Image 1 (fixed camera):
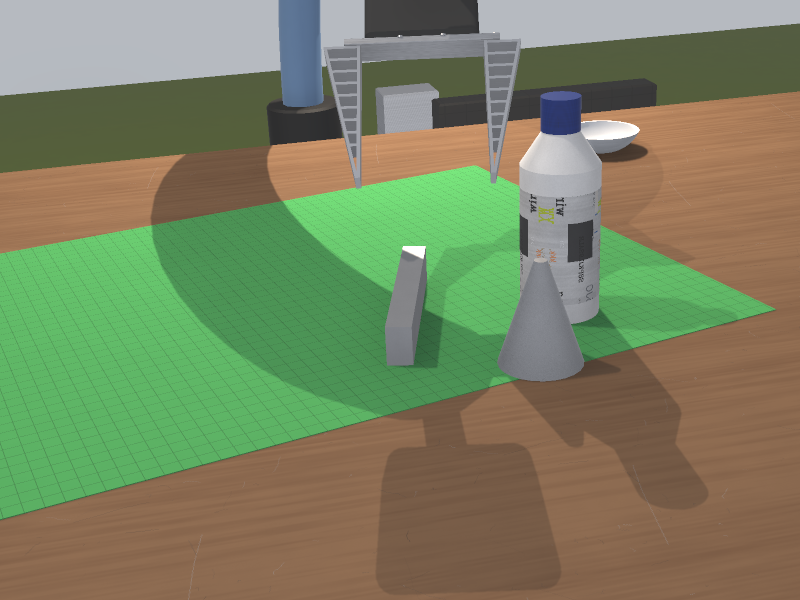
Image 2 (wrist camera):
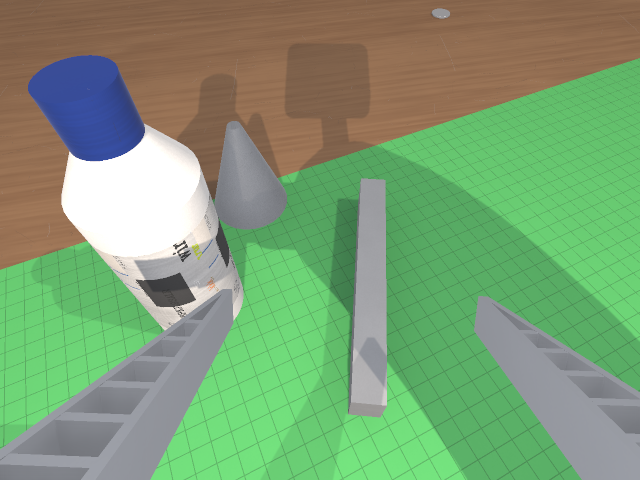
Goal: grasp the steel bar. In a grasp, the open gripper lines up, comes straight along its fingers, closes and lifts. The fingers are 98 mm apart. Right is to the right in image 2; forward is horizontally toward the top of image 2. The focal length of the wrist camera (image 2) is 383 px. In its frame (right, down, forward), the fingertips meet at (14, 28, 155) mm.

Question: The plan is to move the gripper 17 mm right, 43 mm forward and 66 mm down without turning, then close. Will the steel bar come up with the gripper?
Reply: Yes.
